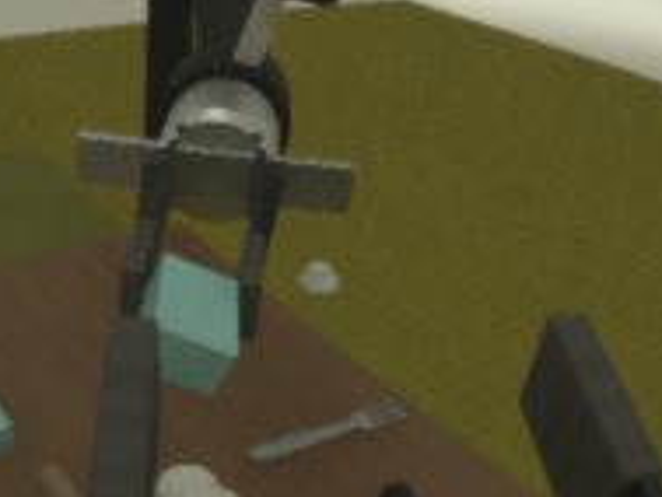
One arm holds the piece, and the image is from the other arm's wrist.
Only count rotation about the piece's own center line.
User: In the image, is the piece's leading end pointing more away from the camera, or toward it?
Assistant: toward
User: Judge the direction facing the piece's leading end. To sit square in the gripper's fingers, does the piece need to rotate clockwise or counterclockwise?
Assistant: counterclockwise
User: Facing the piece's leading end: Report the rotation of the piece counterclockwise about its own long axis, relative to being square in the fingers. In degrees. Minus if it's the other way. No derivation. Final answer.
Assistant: -20
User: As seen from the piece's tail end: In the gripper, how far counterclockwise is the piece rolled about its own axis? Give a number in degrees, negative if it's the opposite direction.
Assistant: 20
